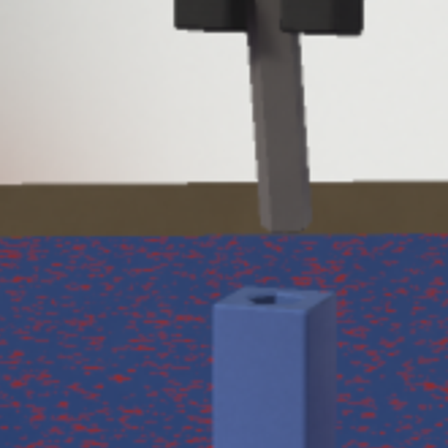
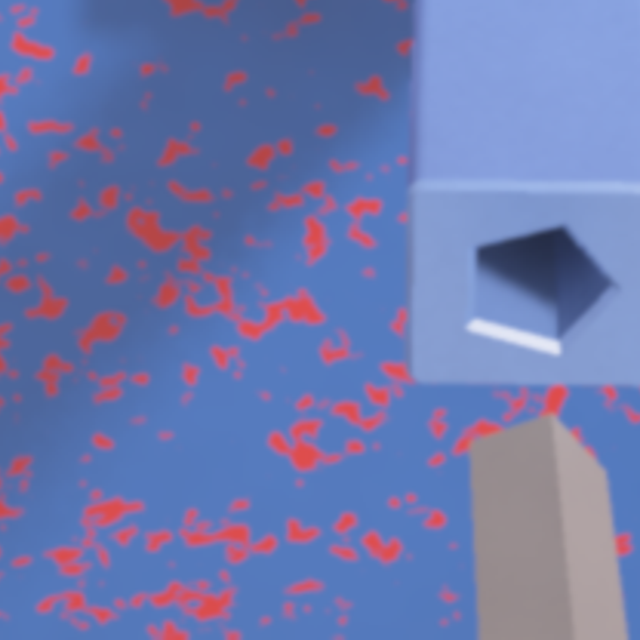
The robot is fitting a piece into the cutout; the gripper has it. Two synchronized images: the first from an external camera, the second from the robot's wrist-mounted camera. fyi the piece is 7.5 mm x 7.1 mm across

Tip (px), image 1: (287, 226)
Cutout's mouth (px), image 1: (275, 298)
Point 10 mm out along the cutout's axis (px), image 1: (275, 229)
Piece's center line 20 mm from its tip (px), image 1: (277, 91)
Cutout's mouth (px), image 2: (536, 289)
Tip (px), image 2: (531, 472)
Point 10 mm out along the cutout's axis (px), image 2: (540, 417)
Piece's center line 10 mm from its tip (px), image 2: (542, 599)
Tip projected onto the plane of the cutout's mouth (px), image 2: (527, 347)
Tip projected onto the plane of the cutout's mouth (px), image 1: (286, 292)
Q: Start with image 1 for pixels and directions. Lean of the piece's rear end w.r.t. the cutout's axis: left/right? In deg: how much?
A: 4 degrees left
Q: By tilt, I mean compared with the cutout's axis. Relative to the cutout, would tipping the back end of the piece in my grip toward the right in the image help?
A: Yes
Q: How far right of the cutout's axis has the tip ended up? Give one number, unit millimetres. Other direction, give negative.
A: 1.6
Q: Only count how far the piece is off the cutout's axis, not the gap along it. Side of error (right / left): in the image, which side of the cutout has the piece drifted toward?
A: Right
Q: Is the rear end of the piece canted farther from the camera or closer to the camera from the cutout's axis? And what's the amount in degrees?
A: 6 degrees closer
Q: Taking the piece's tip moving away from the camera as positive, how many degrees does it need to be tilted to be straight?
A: -6°
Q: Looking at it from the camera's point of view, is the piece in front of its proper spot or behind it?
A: behind
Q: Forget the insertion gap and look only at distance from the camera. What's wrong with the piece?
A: Too far from the camera.
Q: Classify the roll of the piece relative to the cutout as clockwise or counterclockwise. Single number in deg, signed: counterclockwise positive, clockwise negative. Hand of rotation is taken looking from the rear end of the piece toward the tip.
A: 4
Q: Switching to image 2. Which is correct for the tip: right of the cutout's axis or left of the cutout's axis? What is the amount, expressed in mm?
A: 0.6 mm left
